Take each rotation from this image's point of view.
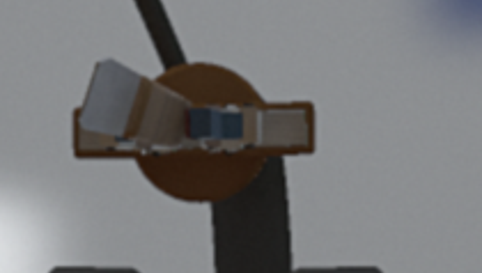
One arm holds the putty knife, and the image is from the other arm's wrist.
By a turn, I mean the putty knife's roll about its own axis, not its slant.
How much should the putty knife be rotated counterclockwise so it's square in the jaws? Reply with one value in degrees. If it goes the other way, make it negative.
19
